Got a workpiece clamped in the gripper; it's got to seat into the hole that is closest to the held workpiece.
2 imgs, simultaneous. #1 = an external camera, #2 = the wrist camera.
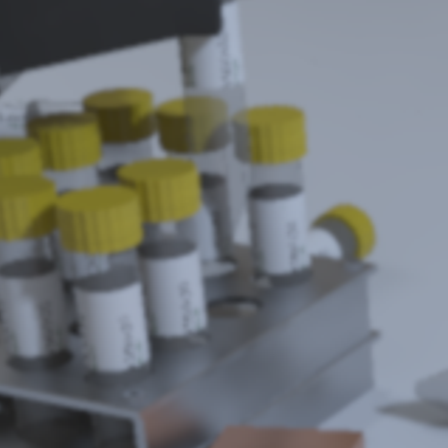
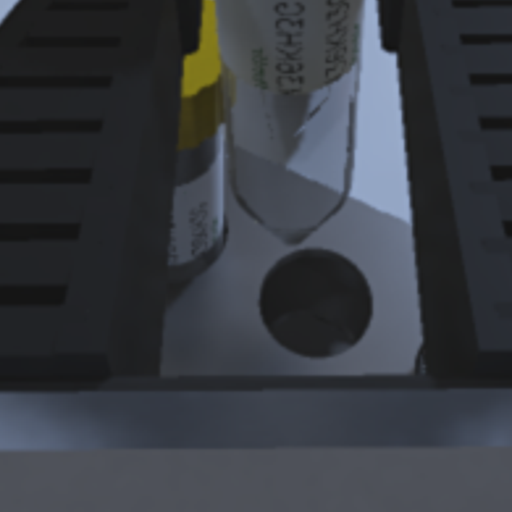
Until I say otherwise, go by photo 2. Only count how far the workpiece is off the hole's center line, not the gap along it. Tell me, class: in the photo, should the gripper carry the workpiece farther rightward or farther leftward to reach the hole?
It should carry it farther rightward.
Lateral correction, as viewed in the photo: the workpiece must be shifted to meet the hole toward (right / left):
Right
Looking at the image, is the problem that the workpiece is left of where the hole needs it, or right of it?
It's left of it.
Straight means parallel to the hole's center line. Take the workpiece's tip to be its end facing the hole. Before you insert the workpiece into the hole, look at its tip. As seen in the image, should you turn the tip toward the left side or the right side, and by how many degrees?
The left side, 2.5 degrees
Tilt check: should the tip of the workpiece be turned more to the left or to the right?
left
